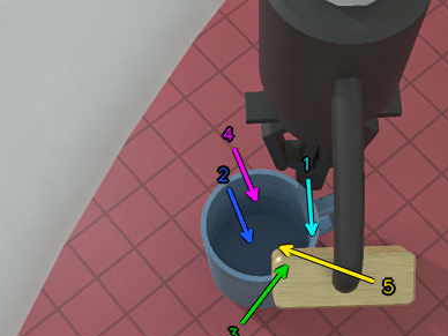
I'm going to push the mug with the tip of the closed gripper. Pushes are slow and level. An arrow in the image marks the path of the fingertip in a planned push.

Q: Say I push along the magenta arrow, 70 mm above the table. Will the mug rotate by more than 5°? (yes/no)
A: no
